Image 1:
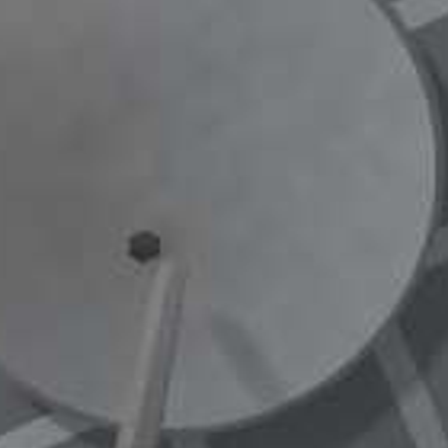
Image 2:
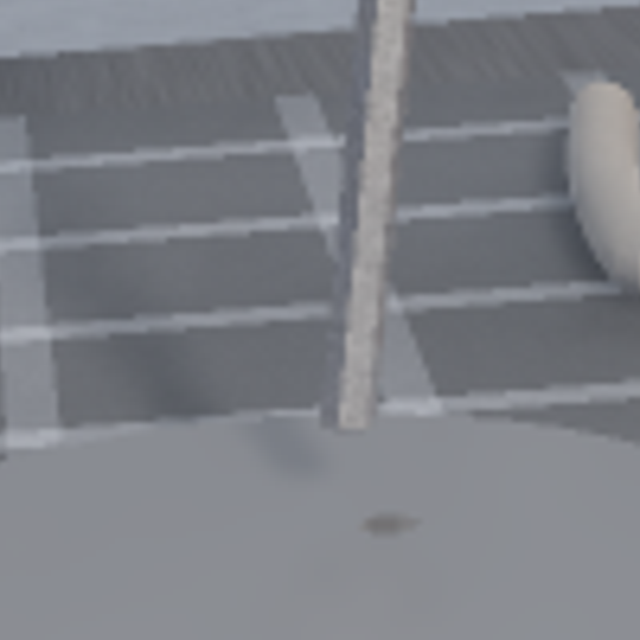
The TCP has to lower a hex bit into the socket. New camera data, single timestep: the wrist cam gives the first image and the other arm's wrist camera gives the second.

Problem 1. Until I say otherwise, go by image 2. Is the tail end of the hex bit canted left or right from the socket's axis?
Right

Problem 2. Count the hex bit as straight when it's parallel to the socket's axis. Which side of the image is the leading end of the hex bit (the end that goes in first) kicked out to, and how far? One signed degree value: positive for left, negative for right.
8°

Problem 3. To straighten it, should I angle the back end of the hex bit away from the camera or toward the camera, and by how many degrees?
Toward the camera, 3 degrees

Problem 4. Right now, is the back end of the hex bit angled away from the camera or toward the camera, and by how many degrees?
Away from the camera, 3 degrees

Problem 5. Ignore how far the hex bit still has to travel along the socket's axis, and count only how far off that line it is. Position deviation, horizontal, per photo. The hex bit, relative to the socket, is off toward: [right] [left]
Left

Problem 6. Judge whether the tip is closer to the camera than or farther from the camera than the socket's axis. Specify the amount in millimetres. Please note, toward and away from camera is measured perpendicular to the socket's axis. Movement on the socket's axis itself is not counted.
3 mm farther

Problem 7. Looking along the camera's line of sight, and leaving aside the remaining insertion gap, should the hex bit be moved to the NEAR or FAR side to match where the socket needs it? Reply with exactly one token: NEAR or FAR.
NEAR
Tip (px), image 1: (173, 270)
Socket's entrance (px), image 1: (144, 247)
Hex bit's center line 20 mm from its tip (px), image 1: (161, 325)
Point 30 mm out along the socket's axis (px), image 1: (153, 301)
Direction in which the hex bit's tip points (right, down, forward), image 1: [0.04, -0.30, 0.95]
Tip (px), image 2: (347, 426)
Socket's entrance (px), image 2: (389, 524)
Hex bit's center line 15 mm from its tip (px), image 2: (366, 220)
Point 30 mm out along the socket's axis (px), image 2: (367, 112)
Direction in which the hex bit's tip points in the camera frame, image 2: [-0.09, 0.93, 0.36]
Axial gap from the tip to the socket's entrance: 7 mm
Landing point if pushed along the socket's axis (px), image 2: (352, 513)
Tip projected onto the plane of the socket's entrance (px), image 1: (170, 259)
